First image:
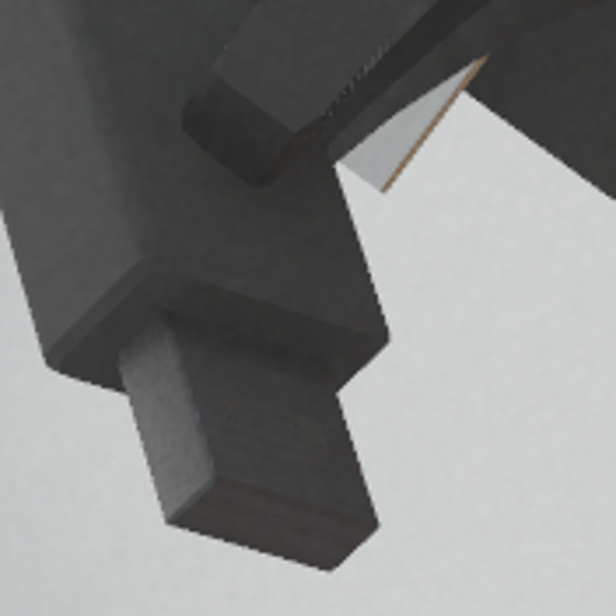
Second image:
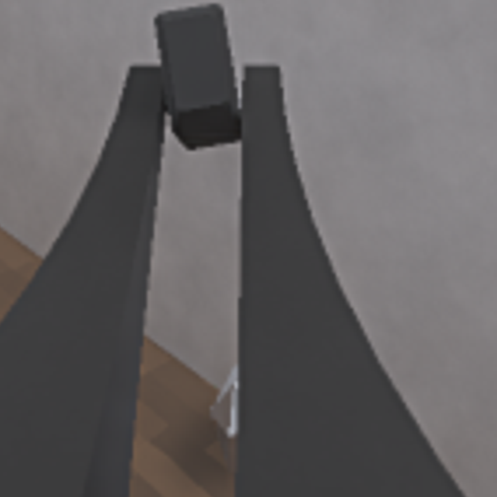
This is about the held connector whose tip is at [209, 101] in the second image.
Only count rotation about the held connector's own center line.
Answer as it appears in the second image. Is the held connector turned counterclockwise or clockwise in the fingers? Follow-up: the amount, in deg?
Counterclockwise, 10 degrees
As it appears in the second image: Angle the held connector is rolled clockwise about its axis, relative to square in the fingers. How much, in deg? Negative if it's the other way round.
-10
